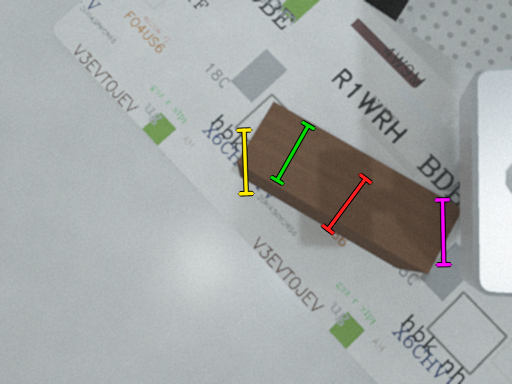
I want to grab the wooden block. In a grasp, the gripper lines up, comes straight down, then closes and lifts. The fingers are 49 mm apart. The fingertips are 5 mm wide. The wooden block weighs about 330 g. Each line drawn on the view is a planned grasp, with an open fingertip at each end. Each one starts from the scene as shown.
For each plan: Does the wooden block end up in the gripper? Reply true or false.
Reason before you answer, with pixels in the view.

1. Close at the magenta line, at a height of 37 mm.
Open fingertips: (443, 264) and (442, 199)
Way in: clear.
The fingers overlap it by 32 mm from their tips.
They only catch its edge, so the first finger pushes it aside.
Answer: false

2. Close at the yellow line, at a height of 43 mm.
Open fingertips: (244, 130) and (246, 193)
Way in: clear.
The fingers overlap it by 27 mm from their tips.
They meet a corner or a slope.
That's too steep for friction to hold.
Answer: false
